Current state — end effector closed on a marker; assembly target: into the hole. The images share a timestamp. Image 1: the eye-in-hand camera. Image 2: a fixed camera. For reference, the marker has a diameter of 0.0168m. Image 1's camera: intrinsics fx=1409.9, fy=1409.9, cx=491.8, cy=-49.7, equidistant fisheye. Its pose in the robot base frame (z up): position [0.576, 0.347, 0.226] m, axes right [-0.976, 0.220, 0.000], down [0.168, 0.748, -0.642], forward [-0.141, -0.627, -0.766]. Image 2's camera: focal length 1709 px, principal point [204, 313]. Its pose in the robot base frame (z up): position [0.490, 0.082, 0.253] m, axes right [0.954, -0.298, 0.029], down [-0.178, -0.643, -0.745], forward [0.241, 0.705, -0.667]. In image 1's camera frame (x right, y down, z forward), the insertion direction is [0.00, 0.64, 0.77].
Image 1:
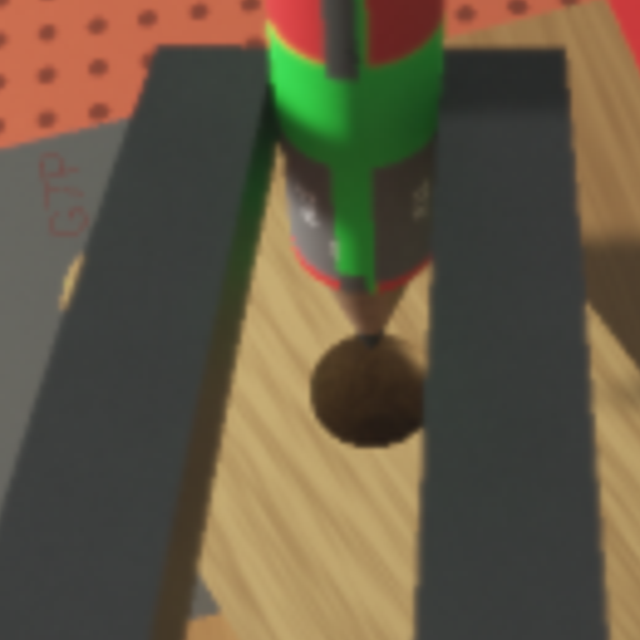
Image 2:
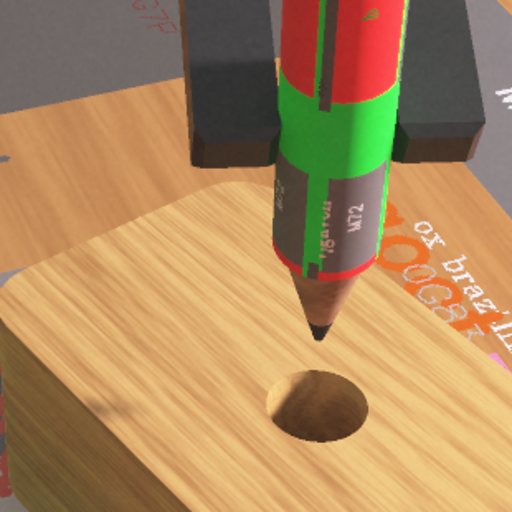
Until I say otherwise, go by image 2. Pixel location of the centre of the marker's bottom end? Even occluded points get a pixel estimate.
[318, 337]
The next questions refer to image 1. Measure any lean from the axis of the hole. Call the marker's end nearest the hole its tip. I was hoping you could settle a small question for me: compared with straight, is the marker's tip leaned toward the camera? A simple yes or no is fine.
Yes
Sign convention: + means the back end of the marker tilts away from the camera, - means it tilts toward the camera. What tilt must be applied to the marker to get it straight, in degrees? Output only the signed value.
-7.2
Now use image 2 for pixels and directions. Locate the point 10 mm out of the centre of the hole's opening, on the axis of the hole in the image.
[321, 363]
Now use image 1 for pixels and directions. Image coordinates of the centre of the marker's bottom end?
[370, 342]
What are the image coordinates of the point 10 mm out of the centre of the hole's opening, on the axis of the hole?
[367, 360]
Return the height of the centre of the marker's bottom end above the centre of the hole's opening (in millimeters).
16
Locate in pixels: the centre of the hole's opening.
[372, 389]
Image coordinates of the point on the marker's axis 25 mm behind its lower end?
[365, 225]
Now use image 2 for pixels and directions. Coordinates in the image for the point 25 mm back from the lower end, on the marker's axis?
[327, 234]
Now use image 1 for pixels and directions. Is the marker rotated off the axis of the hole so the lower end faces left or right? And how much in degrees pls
3.9° left
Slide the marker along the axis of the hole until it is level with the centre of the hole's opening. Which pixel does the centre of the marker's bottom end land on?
[379, 389]
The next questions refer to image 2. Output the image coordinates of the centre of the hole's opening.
[317, 405]
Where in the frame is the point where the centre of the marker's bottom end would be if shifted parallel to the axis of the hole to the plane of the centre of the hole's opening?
[311, 405]
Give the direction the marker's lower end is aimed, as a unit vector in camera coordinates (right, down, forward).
[0.00, 0.64, 0.76]
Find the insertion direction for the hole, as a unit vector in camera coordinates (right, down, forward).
[-0.03, 0.74, 0.67]
